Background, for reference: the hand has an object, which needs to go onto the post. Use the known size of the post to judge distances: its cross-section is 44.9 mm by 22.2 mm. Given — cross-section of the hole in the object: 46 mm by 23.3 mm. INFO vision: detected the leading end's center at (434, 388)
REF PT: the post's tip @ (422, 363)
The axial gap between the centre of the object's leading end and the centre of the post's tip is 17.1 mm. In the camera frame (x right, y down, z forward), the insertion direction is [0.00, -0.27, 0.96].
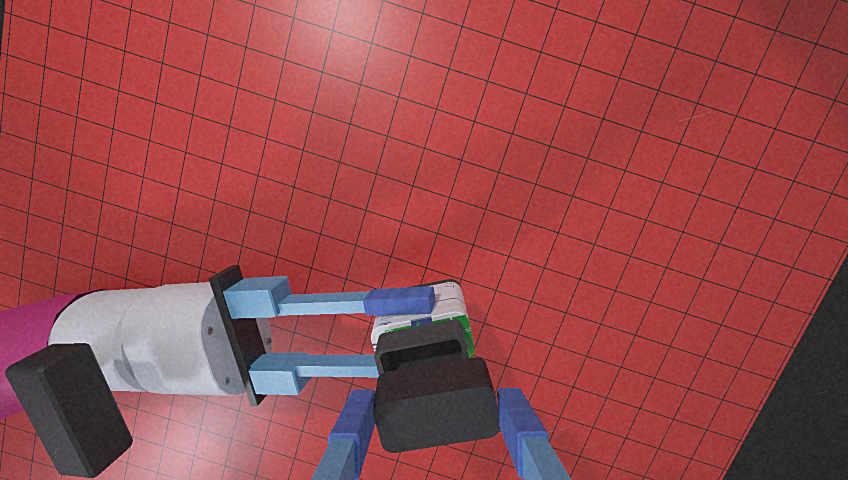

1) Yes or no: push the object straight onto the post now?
No. Tilt the object's back end 3° to the near side, pivoting on its leading end. Twist it 2° counterclockwise, as seen from its back end. Shift the object 5 mm left and 1 mm to the near side. Then slide it straight on.
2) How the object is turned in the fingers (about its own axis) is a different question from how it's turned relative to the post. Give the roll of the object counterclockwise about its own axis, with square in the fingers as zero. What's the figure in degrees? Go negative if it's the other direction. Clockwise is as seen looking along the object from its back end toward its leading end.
9
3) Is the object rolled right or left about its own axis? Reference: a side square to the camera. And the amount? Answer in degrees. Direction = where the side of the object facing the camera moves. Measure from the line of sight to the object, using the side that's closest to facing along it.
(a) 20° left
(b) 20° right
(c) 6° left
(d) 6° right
c
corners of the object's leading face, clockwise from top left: (374, 373), (485, 355), (492, 402), (387, 419)
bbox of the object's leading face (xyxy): [374, 355, 492, 419]
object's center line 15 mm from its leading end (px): (436, 413)
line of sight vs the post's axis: 34°
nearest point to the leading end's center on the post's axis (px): (422, 386)
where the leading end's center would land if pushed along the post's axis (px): (433, 365)
